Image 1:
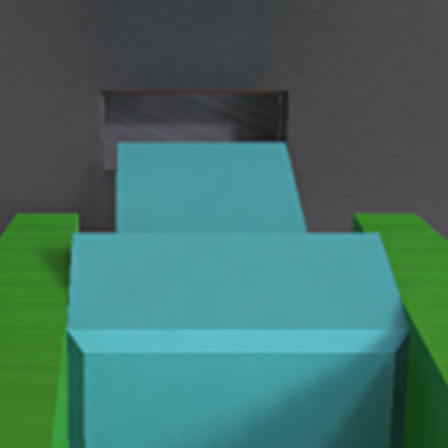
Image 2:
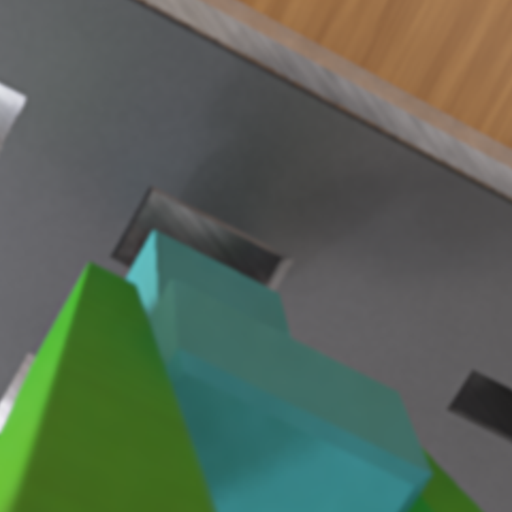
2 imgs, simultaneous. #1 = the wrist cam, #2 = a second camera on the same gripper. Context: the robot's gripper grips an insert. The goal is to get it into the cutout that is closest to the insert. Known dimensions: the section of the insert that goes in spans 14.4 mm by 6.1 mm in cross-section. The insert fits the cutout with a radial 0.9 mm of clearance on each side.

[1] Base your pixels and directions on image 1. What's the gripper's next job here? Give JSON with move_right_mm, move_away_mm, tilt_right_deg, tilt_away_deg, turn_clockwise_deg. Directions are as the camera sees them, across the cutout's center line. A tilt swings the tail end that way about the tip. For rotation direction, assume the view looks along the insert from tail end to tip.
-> {"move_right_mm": -0.4, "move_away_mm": 0.0, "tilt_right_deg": 0, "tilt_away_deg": 0, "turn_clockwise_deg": 0}
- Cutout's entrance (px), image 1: (191, 137)
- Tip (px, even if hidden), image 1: (200, 172)
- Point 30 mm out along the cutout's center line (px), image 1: (205, 278)
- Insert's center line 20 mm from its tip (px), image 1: (211, 270)
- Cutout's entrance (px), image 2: (202, 258)
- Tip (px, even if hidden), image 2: (202, 284)
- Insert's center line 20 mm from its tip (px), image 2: (212, 361)
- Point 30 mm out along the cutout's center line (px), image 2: (218, 370)
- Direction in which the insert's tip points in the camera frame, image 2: [0.00, -0.34, 0.94]
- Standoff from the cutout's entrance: 8.5 mm
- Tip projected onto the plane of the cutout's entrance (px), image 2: (198, 256)
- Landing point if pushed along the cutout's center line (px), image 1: (196, 137)
